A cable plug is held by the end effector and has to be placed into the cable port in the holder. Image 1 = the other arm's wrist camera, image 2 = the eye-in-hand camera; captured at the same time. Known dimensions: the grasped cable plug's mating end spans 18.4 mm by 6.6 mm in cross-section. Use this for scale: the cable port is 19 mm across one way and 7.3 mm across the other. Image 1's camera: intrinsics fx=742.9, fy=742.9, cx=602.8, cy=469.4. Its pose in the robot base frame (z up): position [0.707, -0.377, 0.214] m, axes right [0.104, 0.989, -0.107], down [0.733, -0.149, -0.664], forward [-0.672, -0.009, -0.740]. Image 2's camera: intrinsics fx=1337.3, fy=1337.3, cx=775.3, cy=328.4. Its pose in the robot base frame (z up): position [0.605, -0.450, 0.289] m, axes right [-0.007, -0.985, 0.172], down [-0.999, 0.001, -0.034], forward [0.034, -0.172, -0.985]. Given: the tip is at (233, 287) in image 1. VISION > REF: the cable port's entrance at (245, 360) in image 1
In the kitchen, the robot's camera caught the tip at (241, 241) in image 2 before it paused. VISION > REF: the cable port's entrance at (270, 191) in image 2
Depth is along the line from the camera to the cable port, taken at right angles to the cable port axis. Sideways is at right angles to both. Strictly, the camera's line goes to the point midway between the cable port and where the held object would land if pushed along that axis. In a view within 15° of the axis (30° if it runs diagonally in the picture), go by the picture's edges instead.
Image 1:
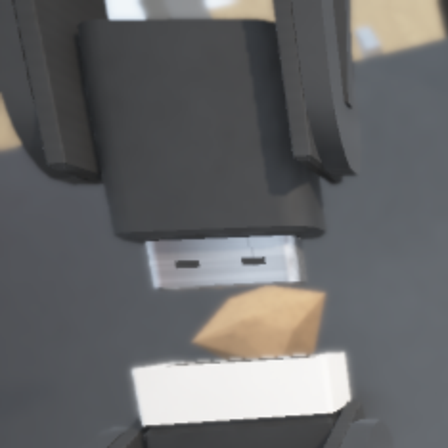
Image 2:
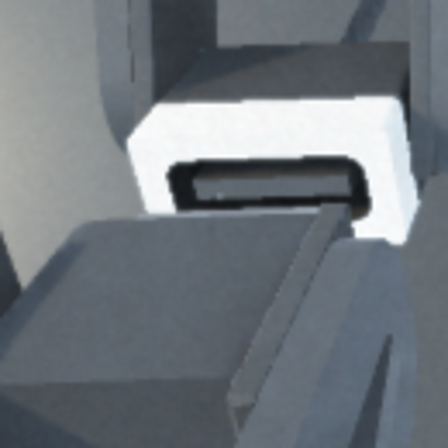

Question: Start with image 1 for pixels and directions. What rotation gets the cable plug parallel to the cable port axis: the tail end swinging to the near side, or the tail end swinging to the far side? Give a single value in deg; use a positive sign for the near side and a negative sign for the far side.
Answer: 0
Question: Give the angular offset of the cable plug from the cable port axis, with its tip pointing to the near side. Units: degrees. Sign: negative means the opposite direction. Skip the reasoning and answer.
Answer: 0
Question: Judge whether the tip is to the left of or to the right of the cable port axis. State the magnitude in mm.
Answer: 0 mm
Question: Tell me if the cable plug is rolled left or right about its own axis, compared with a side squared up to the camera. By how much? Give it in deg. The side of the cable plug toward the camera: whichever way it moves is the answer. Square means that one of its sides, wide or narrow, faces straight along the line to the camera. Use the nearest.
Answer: Left, 18°
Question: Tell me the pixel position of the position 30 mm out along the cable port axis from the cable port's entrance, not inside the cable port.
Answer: (207, 123)
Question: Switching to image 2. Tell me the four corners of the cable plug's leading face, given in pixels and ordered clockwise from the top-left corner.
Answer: (128, 211), (337, 204), (351, 269), (148, 276)
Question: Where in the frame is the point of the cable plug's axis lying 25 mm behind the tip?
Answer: (146, 405)
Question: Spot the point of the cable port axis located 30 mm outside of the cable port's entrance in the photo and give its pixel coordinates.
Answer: (167, 369)
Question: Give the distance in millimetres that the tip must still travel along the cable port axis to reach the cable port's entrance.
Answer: 10 mm
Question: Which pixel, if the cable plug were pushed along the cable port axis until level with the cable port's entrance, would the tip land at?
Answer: (270, 191)
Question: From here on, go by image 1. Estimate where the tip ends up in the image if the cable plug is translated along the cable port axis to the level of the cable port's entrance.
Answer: (245, 360)
